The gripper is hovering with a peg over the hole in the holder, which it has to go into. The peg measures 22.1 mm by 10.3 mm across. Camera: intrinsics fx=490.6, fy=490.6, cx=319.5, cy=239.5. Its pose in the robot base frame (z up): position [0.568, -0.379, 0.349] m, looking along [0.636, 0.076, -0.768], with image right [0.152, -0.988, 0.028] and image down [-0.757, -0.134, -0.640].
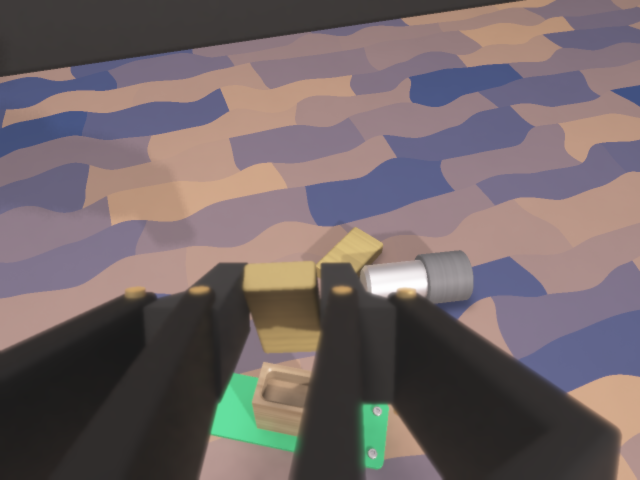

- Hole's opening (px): (292, 388)
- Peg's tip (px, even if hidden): (294, 340)
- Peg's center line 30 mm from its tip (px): (283, 293)
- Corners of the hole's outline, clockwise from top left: (267, 368), (323, 379), (317, 409), (259, 397)
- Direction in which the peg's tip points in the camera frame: [0.08, 0.65, 0.76]
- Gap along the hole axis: 43.5 mm
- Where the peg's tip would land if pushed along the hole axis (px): (295, 388)
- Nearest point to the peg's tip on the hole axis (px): (290, 339)
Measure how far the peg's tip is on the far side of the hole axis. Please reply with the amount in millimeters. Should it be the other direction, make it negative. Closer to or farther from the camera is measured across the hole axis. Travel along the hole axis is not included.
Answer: -0.4
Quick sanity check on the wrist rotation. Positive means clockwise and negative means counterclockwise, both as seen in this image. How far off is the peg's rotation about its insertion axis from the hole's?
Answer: -11°
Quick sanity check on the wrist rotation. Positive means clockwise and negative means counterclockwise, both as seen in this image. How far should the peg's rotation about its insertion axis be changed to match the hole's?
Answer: 11°
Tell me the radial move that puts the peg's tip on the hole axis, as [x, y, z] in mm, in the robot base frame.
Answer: [0.0, 1.4, 0.0]
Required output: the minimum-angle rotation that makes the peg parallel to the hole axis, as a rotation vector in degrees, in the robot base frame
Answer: [6, 0, 0]
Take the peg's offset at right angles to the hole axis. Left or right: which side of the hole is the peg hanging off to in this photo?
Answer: right
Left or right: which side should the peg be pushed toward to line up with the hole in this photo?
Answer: left
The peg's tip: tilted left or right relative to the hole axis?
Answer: Right
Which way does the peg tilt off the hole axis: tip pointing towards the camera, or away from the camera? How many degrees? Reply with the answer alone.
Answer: Towards, 1°
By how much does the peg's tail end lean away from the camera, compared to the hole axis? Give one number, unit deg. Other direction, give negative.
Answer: 1
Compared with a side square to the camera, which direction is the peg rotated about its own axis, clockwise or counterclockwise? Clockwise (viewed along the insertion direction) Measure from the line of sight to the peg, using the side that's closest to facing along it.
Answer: Clockwise
